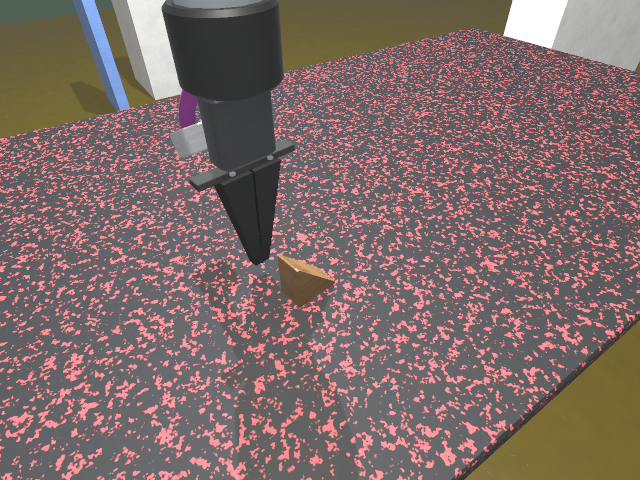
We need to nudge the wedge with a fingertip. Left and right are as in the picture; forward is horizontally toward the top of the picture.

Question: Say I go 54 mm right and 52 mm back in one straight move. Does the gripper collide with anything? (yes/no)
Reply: yes
